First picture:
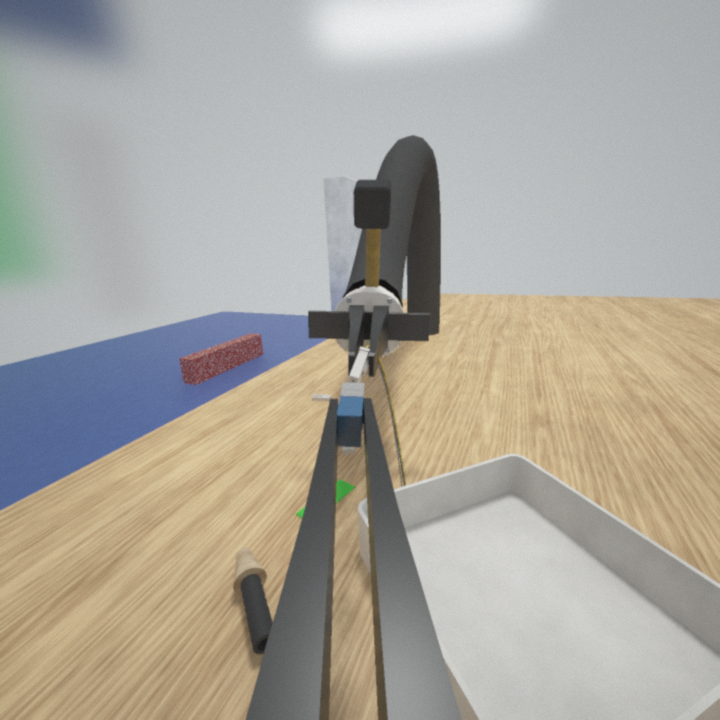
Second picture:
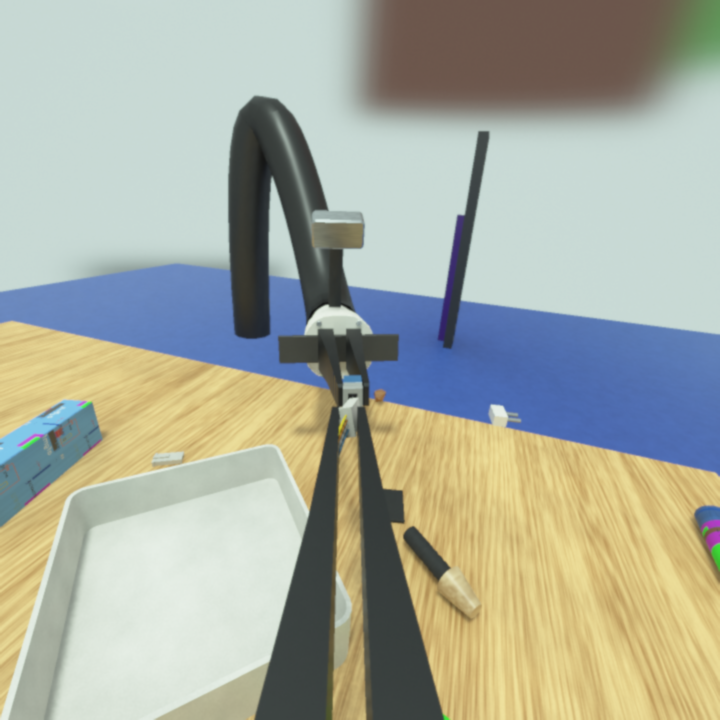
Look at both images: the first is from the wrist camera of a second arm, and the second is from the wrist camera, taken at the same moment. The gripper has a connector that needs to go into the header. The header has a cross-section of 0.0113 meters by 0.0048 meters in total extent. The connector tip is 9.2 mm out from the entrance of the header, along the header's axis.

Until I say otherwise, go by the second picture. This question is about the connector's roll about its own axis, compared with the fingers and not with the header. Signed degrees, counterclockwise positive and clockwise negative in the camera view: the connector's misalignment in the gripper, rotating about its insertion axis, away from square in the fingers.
10°
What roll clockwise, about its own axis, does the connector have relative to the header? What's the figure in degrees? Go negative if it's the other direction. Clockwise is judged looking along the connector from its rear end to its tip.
-10
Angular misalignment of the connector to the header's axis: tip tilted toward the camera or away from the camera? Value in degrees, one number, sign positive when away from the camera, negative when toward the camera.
8
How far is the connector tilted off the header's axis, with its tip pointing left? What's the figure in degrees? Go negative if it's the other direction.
-9
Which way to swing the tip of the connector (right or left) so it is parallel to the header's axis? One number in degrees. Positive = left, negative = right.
9
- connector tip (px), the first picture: (352, 385)
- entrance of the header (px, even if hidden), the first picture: (353, 397)
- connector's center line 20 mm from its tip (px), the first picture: (361, 361)
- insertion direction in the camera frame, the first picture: [-0.06, 0.47, -0.88]
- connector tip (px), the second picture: (355, 409)
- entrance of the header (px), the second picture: (352, 404)
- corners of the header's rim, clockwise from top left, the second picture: (348, 393), (357, 393), (357, 414), (348, 414)
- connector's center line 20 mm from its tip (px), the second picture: (348, 420)
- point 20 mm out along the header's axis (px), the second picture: (353, 420)
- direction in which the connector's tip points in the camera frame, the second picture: [0.14, -0.10, 0.99]
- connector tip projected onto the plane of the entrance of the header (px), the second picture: (355, 402)
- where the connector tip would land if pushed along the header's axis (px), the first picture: (350, 396)
